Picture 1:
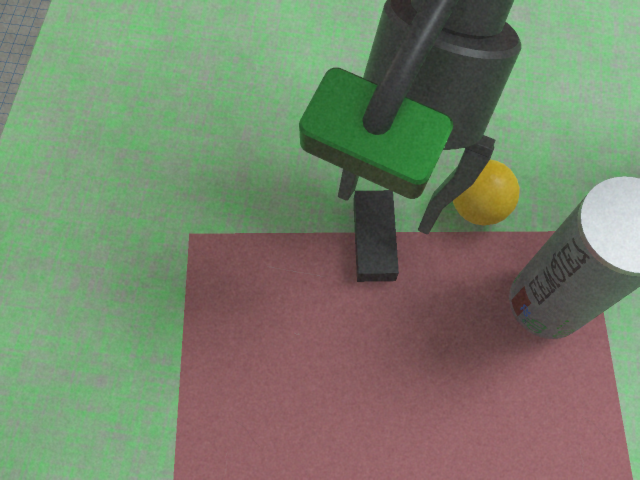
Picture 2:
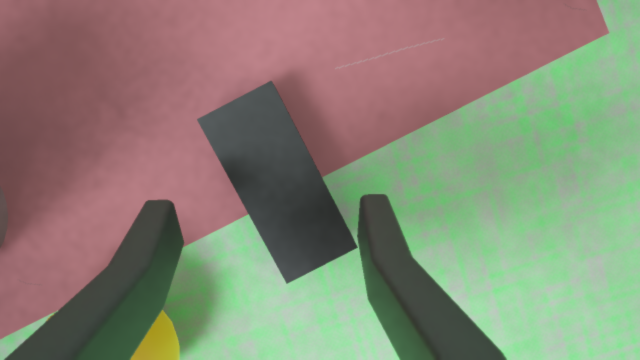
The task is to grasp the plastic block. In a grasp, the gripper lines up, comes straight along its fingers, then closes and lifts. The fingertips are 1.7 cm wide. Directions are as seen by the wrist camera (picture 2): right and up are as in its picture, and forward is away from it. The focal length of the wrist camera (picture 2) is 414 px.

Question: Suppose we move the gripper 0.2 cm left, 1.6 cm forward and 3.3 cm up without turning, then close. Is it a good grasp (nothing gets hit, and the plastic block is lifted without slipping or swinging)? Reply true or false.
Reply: false
